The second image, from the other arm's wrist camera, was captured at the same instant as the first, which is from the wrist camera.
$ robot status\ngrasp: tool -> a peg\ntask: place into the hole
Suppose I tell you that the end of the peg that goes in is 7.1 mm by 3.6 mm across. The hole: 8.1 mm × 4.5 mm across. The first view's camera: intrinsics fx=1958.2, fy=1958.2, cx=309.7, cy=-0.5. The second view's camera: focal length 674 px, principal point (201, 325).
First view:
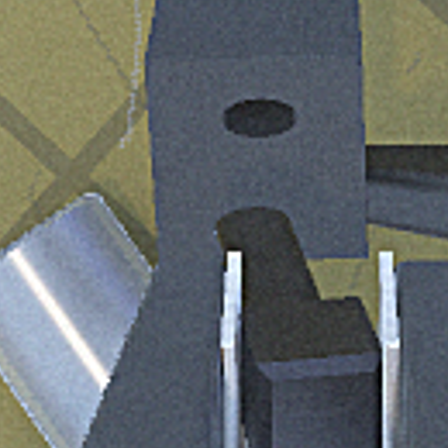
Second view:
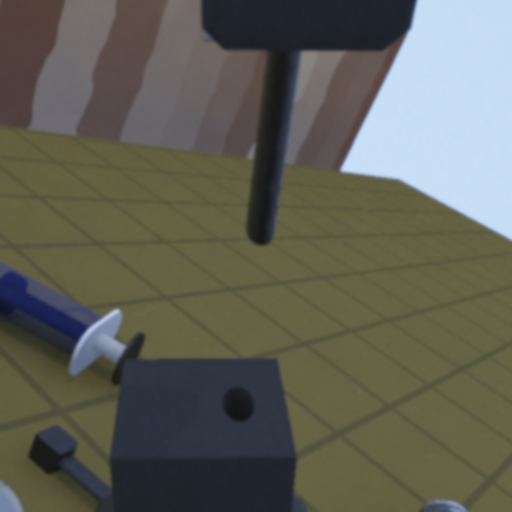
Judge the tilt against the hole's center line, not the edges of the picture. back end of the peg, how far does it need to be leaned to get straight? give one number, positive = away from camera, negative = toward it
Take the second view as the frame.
+10.0°
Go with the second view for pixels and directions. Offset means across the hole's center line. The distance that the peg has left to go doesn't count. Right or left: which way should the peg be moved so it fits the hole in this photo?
left
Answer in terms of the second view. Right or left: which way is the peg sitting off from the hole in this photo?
right
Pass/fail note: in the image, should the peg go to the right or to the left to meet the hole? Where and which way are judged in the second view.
To the left
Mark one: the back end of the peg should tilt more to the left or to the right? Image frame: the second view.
left
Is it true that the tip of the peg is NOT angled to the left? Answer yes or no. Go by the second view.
no
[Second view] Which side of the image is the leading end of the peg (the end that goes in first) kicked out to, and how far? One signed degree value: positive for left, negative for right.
4.0°
